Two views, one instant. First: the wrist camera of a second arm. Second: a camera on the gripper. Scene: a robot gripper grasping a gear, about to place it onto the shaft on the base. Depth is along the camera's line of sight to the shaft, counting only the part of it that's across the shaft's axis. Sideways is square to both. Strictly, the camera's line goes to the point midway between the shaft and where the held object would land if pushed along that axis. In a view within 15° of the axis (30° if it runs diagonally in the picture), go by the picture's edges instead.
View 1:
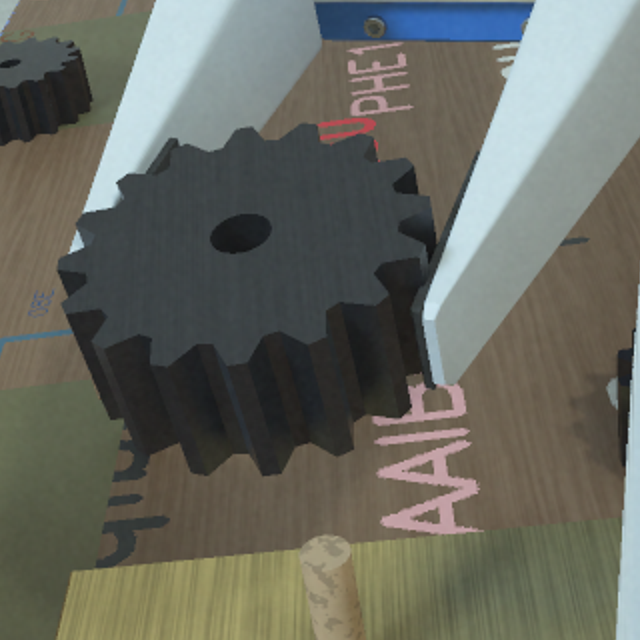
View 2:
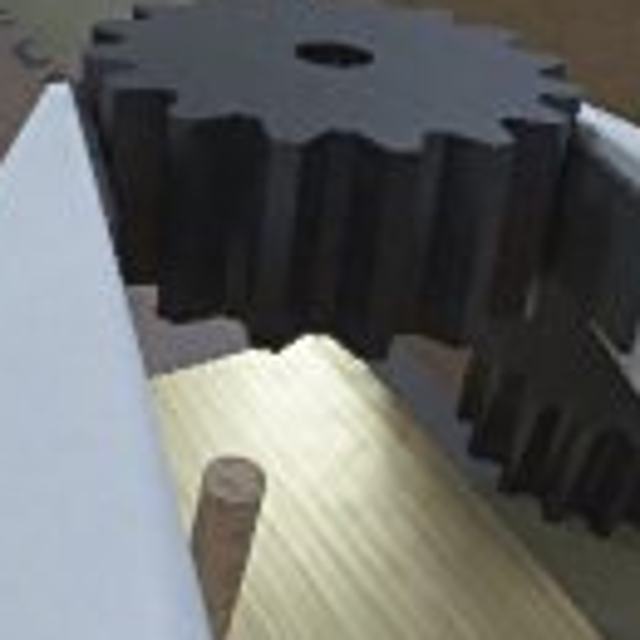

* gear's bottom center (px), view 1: [272, 342]
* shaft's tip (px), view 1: [324, 552]
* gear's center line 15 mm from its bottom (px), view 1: [251, 268]
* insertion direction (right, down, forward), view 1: [0.15, 0.83, 0.54]
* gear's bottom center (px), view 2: [314, 235]
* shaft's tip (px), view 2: [235, 478]
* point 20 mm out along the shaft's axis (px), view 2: [258, 368]
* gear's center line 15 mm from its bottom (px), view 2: [328, 112]
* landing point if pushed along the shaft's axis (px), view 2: [259, 486]
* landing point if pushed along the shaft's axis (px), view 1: [310, 543]

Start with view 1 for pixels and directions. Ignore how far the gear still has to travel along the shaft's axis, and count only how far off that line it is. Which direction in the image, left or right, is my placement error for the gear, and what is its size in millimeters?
Left, 2.0 mm

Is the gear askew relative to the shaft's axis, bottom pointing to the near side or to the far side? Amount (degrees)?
9 degrees to the far side

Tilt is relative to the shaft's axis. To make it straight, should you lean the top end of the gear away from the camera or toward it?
away

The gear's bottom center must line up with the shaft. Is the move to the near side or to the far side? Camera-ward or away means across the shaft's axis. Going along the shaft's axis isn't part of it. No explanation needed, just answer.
near side

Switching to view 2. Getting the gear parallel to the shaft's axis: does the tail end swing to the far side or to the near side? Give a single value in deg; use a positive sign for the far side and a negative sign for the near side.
-9

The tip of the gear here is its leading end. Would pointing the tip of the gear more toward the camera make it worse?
Yes

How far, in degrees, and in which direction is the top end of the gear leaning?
4° to the left

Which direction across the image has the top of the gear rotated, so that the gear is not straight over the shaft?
Left
